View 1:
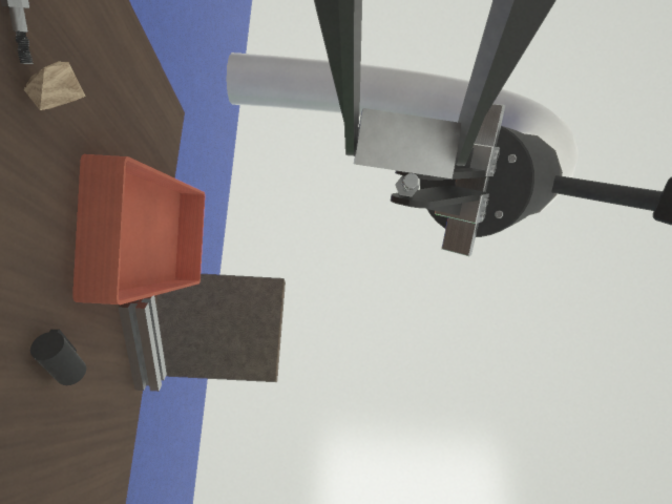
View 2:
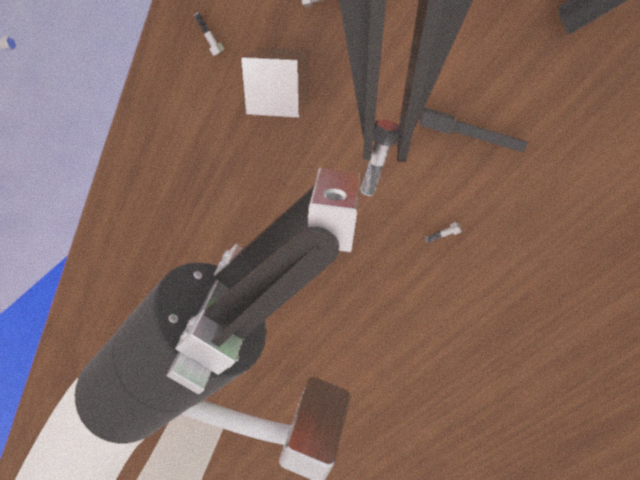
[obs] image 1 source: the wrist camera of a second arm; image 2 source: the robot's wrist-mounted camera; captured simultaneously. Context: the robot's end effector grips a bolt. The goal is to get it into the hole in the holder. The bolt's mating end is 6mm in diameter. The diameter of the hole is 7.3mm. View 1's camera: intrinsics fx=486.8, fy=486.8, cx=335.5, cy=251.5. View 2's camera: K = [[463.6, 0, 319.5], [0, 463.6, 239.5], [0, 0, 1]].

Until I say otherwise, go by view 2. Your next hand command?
Swing the bolt's back end 7° left and 5° away from the camera, pivoting on its leading end. Shift the bolt 13 mm left. Then guide it straight in.
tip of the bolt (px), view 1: [411, 180]
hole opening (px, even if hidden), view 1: [418, 147]
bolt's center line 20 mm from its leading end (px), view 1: [408, 184]
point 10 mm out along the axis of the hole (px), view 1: [414, 147]
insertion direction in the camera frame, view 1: [-0.01, 0.19, -0.98]
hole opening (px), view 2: [334, 194]
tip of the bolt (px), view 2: [367, 191]
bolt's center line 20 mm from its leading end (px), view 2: [380, 149]
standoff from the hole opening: 3 mm
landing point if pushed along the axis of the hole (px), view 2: [366, 198]
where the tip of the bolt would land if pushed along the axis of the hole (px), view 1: [412, 181]

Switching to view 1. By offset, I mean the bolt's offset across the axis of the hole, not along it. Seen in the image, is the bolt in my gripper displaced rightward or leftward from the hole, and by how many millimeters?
Leftward, 2 mm

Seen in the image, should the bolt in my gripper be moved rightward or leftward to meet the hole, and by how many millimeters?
Rightward, 2 mm
